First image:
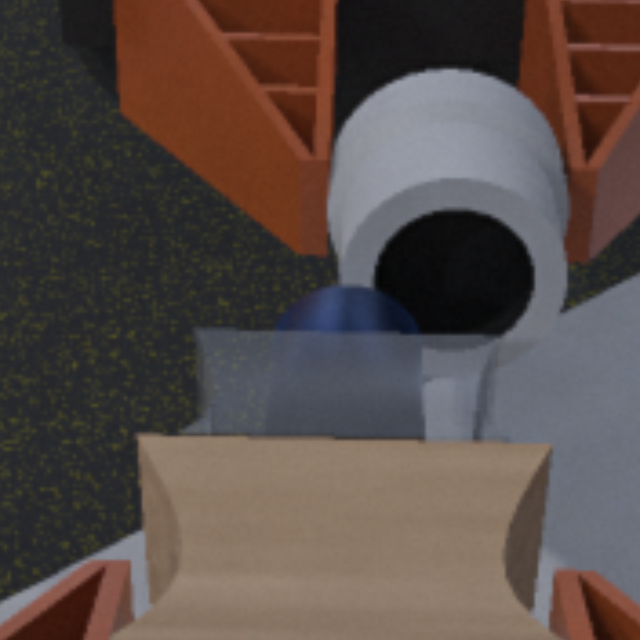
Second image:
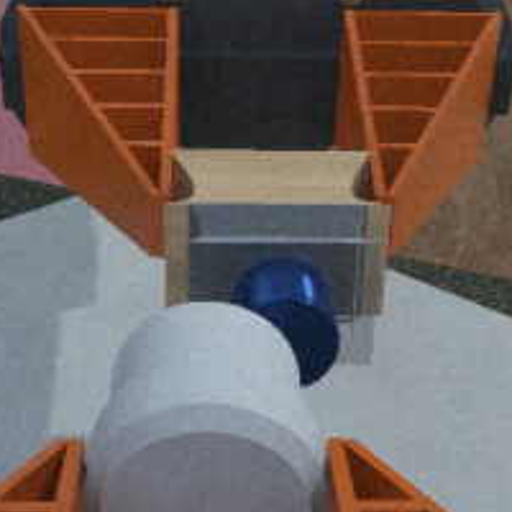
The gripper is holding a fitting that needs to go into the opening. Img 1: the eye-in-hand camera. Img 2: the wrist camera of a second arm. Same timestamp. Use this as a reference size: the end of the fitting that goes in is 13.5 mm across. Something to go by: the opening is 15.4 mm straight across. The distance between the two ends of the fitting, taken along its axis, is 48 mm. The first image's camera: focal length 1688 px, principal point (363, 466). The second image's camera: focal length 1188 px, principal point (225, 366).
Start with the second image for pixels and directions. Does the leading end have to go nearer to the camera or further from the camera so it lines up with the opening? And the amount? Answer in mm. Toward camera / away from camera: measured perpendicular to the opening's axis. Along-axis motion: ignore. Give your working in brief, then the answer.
The second image: leading end at (286, 346), opening at (205, 382)
The first image: leading end at (347, 344), opening at (453, 282)
Let g be the gap along the axis, d the offset away from the second image's camera, and s the offset to the right in the second image
s ≈ 9.9 mm
In the second image it looks 4.5 mm out along the axis: 0.55 g - 0.83 d + 0.05 s = 4.5
In the first image it looks 4.8 mm out along the axis: 0.49 g + 0.86 d - 0.17 s = 4.8
Solving: g = 10.0 mm, d = 1.8 mm
Answer: Nearer, 1.8 mm

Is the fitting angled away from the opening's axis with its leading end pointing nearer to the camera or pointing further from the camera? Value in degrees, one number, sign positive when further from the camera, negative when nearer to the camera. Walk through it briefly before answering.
Leading end at (286, 346)
30 mm back along its center line: (274, 248)
If it were straight, that would be at (274, 237)
The difference has a component of 10.6 px further from the camera
At about 6.18 px/mm, that's 10.6 / 6.18 = 1.7 mm
Its back end leans asin(1.7 / 30) = 3° that way, so its leading end points nearer to the camera
Answer: -3
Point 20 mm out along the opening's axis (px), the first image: (463, 396)
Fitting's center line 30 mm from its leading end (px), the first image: (342, 566)
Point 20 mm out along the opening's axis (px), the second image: (205, 298)
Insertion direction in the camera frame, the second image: [0.01, 0.54, -0.84]
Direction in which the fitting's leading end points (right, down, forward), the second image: [0.02, 0.49, -0.87]
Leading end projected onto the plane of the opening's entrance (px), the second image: (291, 391)
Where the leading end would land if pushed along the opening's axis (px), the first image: (348, 290)
